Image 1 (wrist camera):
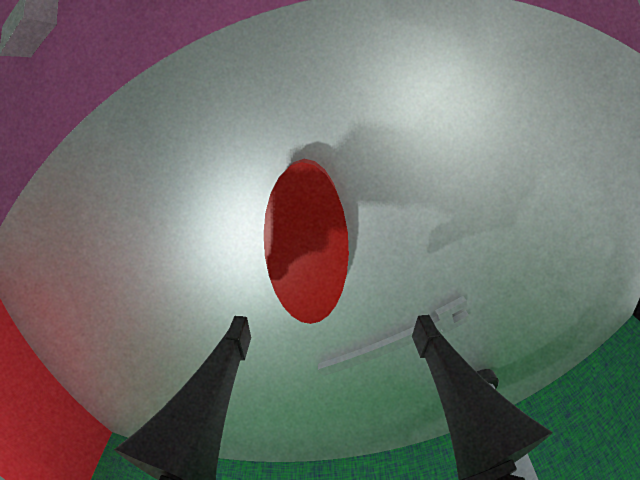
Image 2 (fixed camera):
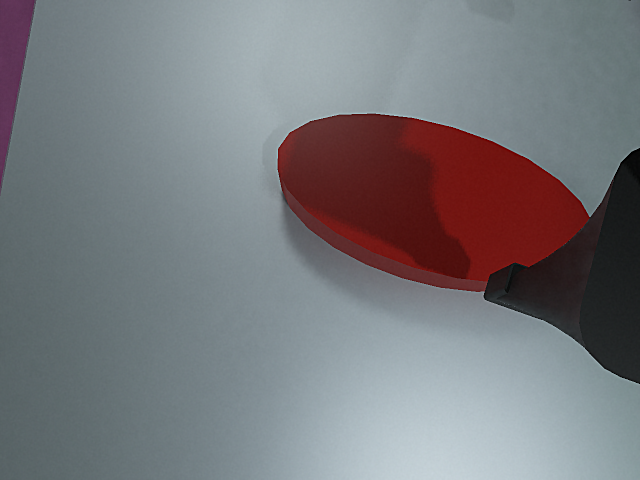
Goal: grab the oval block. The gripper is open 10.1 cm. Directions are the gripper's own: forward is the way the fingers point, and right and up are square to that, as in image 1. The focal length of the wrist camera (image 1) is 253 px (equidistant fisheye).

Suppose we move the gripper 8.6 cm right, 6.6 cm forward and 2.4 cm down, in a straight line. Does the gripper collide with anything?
Yes.

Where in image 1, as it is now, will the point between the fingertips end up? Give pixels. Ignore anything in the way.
[422, 295]

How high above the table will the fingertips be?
0.9 cm

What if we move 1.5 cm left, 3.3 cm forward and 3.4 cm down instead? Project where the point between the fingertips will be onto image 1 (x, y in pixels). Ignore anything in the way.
[310, 333]

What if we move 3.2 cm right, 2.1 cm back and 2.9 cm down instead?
[385, 384]
